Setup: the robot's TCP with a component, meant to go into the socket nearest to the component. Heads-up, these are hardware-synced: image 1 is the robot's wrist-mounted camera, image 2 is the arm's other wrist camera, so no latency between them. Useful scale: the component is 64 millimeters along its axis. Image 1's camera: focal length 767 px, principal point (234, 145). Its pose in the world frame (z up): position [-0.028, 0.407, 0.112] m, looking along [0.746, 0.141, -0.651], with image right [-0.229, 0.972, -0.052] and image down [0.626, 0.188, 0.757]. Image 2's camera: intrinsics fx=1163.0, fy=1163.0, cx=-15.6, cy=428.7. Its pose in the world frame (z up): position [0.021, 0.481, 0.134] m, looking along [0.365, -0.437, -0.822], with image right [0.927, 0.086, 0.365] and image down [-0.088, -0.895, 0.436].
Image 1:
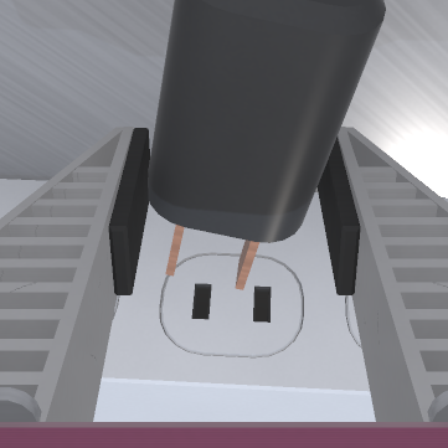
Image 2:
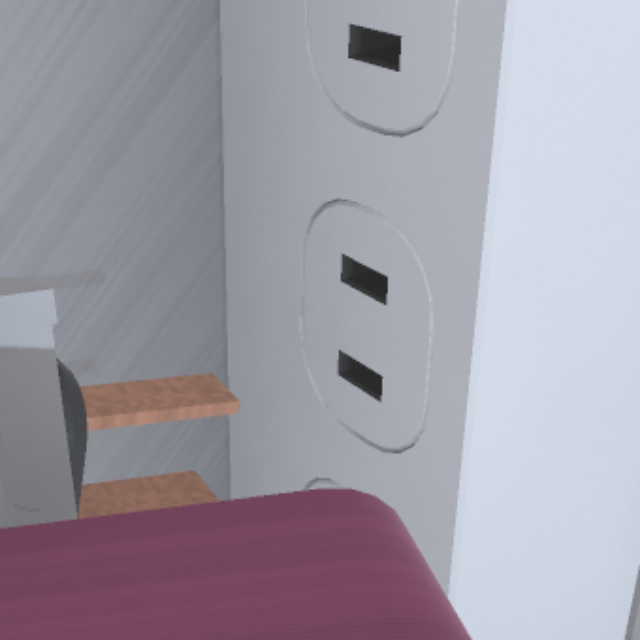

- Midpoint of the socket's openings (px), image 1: (232, 302)
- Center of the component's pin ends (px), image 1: (206, 269)
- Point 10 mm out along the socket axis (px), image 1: (232, 277)
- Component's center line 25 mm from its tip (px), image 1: (230, 179)
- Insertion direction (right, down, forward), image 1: [0.00, 0.65, 0.76]
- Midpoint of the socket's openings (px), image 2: (361, 328)
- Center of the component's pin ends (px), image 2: (217, 442)
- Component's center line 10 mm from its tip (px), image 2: (134, 452)
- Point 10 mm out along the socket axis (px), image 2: (289, 351)
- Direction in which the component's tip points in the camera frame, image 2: [0.95, -0.11, 0.29]
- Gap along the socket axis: 23.7 mm
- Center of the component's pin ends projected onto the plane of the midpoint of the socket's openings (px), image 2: (396, 382)
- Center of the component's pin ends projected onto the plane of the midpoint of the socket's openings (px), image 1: (209, 330)

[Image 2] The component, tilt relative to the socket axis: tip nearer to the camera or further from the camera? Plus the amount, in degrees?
3° further

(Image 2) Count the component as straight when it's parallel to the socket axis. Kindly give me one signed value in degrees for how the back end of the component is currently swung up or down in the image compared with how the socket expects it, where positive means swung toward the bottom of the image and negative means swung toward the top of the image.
-10°

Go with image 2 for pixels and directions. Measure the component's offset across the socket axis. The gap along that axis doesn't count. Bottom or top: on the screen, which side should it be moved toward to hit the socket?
top

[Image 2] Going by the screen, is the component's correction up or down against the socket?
The correction is up on the screen.

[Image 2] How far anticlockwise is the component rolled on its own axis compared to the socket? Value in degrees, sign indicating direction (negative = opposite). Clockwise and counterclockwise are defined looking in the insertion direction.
-4

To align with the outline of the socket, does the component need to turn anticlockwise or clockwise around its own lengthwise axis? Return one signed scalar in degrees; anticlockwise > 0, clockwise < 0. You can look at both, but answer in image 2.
4

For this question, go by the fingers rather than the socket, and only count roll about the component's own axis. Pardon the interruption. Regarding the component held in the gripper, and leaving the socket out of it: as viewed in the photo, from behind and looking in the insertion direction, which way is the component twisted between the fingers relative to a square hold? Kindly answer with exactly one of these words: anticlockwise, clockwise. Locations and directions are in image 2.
clockwise

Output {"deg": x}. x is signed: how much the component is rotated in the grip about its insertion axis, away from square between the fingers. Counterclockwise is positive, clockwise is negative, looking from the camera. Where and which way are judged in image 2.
{"deg": -7}

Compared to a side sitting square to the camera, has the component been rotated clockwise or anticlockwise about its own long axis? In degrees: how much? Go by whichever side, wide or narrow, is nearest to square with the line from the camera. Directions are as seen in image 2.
35° clockwise

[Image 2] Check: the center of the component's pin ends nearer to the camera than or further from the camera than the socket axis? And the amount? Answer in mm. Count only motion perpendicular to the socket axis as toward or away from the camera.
3.1 mm nearer

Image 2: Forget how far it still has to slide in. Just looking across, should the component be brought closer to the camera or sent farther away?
farther away

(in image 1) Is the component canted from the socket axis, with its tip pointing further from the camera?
No

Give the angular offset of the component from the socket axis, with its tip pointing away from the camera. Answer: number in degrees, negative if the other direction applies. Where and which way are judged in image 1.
-3

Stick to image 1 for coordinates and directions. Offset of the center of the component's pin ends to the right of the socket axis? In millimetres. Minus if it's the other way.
-4.8

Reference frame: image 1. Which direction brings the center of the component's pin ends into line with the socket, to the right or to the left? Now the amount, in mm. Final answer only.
4.8 mm right
